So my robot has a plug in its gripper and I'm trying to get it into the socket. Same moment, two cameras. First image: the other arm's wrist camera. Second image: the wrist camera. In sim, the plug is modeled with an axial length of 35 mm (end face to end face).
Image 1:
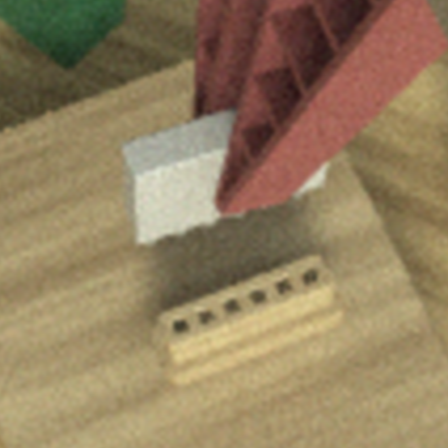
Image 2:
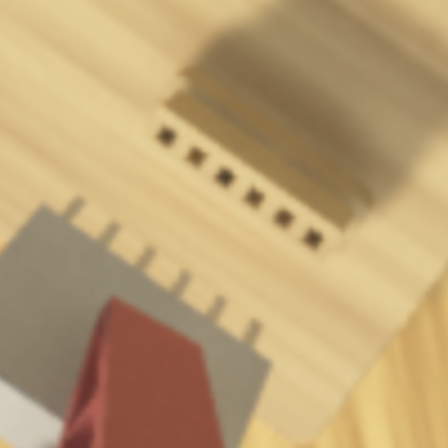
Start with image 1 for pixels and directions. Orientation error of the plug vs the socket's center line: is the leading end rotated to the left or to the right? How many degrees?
Left, 5°

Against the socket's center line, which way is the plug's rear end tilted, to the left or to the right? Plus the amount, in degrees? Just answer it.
Right, 5°

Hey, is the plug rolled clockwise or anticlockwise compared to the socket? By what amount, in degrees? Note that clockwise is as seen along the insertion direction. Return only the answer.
Clockwise, 2°

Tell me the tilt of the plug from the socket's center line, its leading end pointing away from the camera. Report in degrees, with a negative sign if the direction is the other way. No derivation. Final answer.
5

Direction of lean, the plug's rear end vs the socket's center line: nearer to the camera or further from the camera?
Nearer
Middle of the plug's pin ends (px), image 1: (222, 217)
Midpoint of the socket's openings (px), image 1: (244, 299)
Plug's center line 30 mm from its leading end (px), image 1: (228, 143)
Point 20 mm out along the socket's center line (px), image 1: (238, 254)
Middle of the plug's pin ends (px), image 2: (167, 264)
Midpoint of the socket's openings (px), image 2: (240, 187)
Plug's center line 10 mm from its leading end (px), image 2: (140, 308)
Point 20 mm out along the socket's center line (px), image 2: (202, 237)
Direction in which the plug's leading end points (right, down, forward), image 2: [0.15, -0.31, 0.94]
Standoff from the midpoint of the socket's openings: 33.4 mm
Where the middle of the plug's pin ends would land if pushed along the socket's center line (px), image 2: (236, 175)
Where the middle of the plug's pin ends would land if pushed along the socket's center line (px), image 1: (235, 297)
